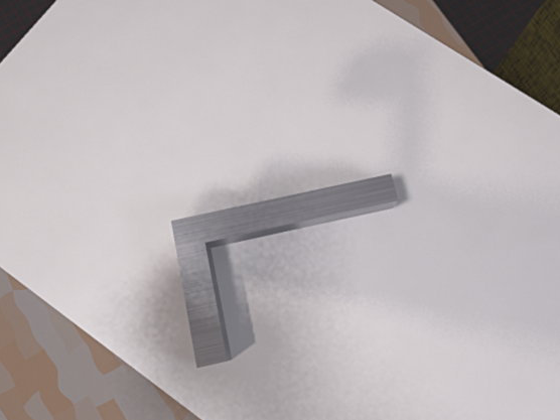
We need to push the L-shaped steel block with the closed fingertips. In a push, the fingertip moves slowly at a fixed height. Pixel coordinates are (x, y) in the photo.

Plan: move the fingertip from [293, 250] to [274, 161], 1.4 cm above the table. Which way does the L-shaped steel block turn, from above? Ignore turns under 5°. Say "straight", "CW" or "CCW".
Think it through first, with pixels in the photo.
In the photo, it goes mostly up.
The center of mass is at [258, 244].
The push's line passes right of the center of mass.
Pushing up, right of the center of mass, turns it counterclockwise.
Answer: CCW
